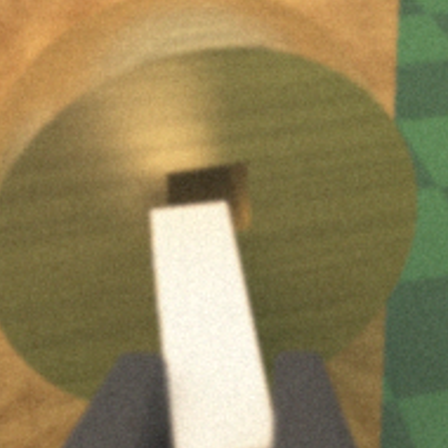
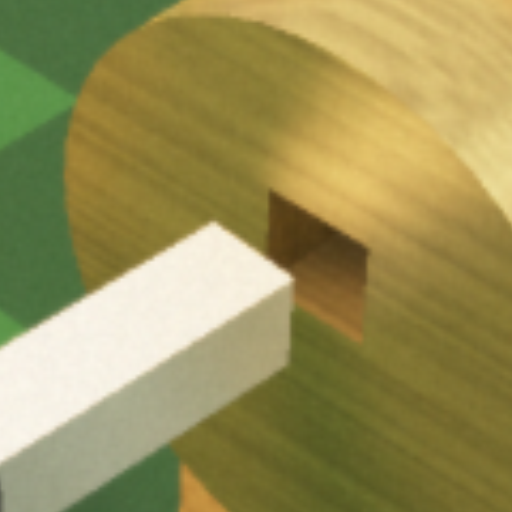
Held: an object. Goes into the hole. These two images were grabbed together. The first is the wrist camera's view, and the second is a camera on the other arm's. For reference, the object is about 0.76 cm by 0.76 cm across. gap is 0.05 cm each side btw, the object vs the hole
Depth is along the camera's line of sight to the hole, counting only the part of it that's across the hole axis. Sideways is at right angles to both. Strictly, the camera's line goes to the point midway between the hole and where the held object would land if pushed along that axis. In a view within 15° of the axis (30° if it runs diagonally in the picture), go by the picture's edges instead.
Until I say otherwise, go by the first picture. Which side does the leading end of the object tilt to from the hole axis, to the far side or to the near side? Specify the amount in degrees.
far side, 1°
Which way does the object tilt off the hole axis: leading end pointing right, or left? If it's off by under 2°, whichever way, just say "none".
right
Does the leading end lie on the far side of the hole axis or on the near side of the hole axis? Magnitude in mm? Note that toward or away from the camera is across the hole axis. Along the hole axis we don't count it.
far side, 1.2 mm
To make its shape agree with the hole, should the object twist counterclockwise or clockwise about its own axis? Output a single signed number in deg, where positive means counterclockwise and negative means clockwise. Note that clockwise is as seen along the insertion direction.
0
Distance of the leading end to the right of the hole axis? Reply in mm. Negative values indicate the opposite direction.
-2.9
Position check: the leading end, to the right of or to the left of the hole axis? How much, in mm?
left, 2.9 mm
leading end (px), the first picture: (189, 235)
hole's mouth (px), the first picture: (208, 201)
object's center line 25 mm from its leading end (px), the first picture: (216, 408)
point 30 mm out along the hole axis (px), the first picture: (274, 398)
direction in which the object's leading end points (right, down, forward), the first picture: [-0.21, -0.39, 0.89]
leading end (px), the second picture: (254, 291)
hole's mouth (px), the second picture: (315, 266)
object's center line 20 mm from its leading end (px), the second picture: (23, 434)
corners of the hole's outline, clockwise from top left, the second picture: (269, 188), (368, 247), (361, 344), (265, 285)
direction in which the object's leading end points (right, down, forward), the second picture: [0.67, -0.38, 0.64]
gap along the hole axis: 3.1 mm
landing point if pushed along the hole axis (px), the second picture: (285, 268)
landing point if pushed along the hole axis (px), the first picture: (184, 218)
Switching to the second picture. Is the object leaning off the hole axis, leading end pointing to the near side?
yes
